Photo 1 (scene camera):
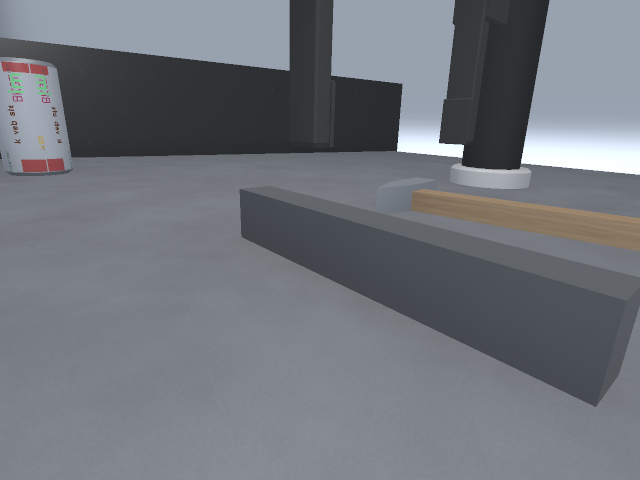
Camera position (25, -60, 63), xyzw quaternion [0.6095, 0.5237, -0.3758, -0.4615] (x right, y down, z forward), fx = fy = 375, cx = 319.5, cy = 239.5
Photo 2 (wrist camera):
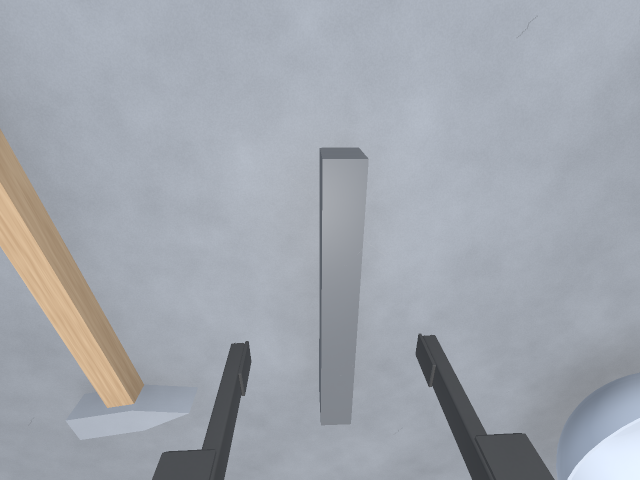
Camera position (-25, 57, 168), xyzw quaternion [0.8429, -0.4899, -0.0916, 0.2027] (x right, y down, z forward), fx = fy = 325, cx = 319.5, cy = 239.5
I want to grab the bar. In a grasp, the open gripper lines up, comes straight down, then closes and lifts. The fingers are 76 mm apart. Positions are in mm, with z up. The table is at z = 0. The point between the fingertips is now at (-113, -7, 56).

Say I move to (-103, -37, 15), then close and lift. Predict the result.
It's held firmly, and lifts cleanly.

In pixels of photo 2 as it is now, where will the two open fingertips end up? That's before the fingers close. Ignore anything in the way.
(315, 305) and (444, 300)

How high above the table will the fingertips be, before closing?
15 mm

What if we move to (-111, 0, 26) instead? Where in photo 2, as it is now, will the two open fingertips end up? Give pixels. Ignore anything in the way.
(247, 300) and (389, 295)

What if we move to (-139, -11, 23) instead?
(246, 340) and (376, 335)
